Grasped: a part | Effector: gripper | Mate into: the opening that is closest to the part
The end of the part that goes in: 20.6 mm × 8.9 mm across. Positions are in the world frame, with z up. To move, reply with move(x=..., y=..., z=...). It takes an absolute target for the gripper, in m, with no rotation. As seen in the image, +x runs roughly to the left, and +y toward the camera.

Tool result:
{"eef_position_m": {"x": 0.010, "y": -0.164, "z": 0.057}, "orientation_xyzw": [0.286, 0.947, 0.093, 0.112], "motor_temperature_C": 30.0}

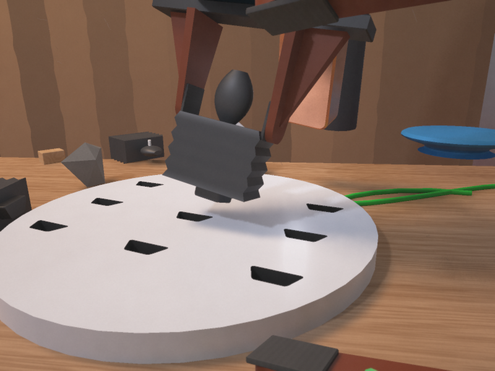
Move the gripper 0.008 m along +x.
move(x=0.018, y=-0.164, z=0.057)
